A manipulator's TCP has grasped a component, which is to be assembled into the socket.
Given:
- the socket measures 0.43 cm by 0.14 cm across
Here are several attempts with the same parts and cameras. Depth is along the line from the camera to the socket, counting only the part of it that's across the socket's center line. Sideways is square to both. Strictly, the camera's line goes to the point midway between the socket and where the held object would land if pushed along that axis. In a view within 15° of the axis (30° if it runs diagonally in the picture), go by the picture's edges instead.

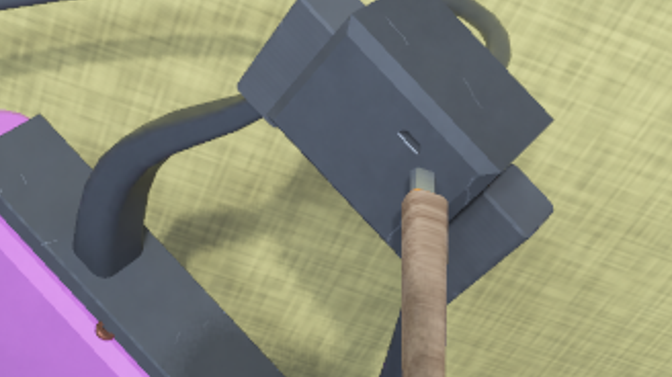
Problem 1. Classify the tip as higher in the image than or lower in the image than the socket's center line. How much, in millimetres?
lower, 4.8 mm
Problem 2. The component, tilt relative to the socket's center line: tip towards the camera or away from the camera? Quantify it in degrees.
away, 1.1°
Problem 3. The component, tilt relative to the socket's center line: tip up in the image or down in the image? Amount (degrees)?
up, 33.3°
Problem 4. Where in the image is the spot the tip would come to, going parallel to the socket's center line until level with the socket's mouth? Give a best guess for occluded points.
[433, 164]
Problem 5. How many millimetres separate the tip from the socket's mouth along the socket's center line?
3.0 mm

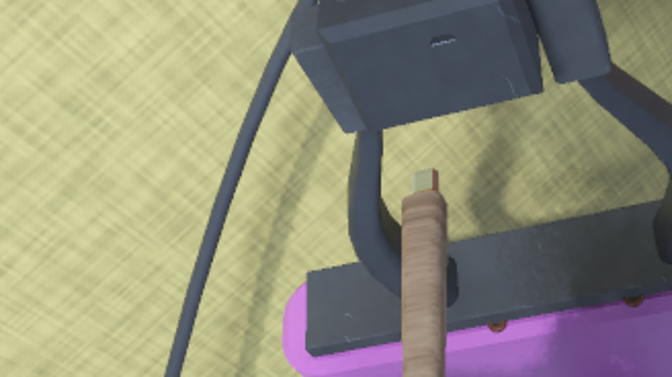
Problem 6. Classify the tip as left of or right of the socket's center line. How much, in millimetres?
left, 2.8 mm
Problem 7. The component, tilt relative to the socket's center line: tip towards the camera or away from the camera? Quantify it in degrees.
0.0°
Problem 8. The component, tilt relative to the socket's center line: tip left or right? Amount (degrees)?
0.0°
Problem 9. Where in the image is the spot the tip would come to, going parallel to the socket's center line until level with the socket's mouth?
[425, 43]
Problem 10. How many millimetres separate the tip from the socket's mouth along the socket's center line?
28.8 mm

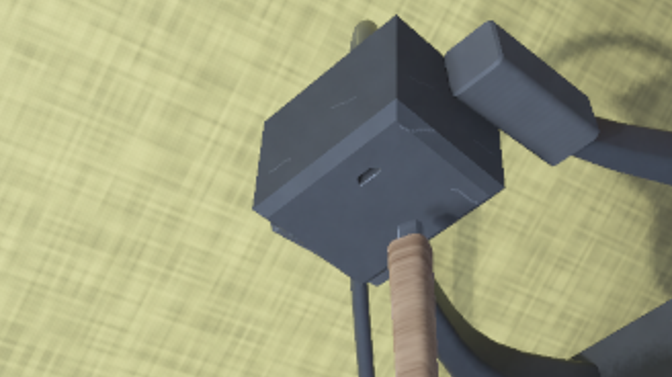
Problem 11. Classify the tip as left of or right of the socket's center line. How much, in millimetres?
right, 6.4 mm
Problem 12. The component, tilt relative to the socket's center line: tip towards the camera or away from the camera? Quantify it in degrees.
away, 6.7°
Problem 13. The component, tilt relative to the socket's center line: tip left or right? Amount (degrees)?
left, 1.2°
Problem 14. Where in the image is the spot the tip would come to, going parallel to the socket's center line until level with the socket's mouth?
[408, 193]
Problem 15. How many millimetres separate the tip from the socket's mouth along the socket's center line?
7.0 mm

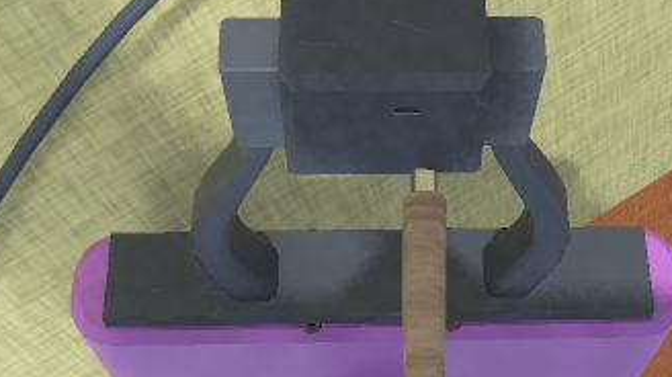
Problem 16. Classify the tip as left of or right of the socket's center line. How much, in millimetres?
right, 2.2 mm
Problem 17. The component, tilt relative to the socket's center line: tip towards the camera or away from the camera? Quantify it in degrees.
away, 7.1°
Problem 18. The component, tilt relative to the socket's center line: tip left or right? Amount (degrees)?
right, 2.0°
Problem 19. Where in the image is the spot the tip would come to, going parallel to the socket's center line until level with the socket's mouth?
[421, 104]
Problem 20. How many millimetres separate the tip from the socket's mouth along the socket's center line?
12.7 mm

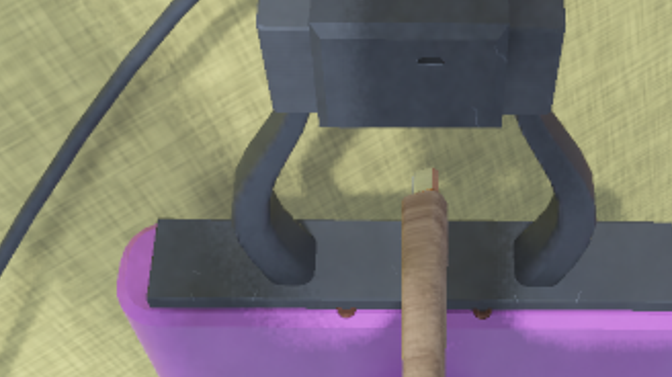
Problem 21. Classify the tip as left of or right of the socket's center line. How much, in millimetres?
left, 0.8 mm
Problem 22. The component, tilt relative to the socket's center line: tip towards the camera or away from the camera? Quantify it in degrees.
away, 3.4°
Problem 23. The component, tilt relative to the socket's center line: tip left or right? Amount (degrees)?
left, 0.2°
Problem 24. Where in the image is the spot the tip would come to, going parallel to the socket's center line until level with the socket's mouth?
[425, 45]
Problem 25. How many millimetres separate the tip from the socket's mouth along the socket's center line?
26.4 mm
